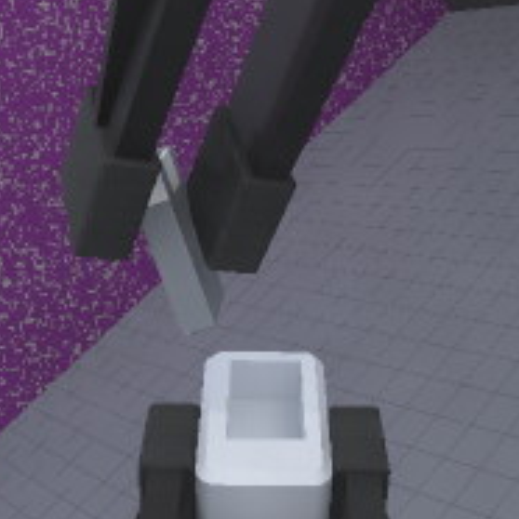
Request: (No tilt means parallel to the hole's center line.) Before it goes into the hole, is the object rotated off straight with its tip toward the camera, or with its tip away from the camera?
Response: It's rotated with its tip toward the camera.
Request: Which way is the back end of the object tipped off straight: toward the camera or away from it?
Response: The back end is tipped away from the camera.
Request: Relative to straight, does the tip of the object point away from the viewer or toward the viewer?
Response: toward
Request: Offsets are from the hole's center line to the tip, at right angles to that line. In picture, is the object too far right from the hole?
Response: No
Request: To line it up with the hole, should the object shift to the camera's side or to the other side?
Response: the camera's side
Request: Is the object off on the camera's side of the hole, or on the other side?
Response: the other side
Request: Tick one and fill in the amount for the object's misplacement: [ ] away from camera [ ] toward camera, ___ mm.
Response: Away from camera, 3.2 mm
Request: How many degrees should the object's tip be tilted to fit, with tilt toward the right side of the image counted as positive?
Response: -19°
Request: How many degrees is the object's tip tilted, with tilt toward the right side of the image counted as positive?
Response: 19°
